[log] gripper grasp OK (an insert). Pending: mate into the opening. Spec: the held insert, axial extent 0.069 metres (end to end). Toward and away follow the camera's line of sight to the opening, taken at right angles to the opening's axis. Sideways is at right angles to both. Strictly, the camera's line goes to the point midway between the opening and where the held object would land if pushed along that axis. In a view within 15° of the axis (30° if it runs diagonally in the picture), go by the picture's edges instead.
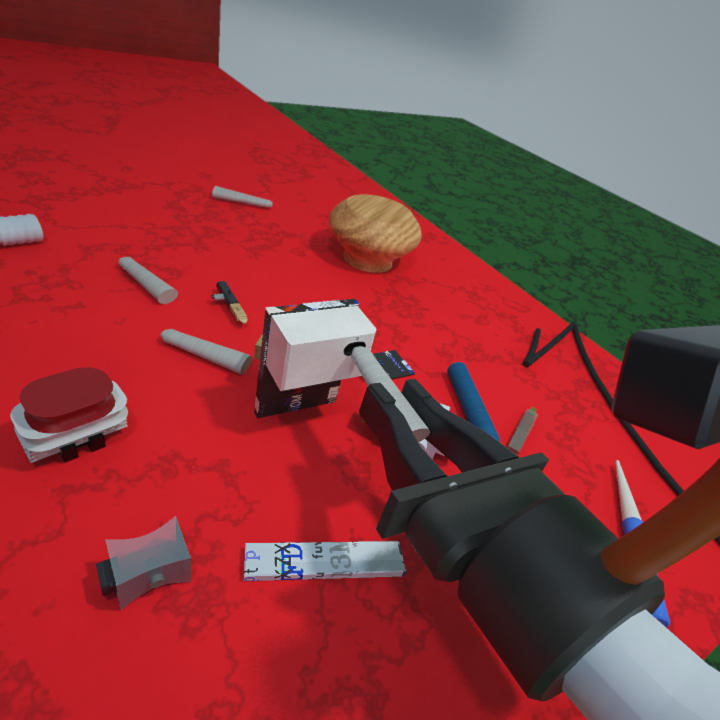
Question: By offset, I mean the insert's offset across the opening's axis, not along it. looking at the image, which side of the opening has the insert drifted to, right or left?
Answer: right

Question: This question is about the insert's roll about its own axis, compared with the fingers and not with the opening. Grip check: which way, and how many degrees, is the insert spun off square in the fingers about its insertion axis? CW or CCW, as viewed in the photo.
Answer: CCW 7°

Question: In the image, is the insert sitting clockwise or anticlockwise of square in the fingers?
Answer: anticlockwise

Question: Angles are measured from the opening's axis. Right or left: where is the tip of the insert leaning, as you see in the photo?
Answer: right

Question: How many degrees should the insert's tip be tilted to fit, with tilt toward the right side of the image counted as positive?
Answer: -3°
